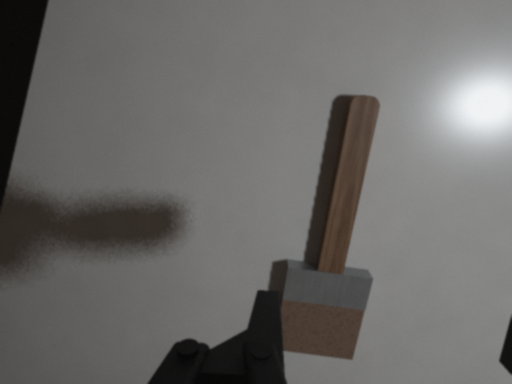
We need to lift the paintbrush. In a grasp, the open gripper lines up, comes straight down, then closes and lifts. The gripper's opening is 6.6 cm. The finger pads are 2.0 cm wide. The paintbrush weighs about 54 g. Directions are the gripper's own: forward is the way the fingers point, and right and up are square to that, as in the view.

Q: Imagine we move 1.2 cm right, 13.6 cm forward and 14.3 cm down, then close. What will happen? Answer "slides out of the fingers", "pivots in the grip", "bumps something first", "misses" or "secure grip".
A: misses

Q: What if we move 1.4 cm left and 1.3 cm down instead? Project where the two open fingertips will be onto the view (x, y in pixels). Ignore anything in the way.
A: (231, 356) and (450, 367)

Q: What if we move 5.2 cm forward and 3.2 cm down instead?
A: (271, 309) and (413, 316)
